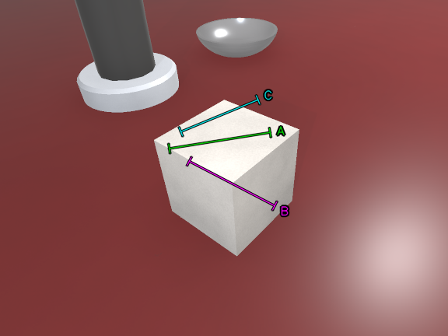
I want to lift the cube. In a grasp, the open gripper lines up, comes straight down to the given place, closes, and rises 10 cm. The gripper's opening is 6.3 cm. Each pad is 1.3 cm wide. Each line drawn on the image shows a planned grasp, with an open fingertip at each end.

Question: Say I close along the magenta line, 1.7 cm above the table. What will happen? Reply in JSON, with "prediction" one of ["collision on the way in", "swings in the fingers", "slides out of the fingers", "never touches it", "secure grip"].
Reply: {"prediction": "secure grip"}
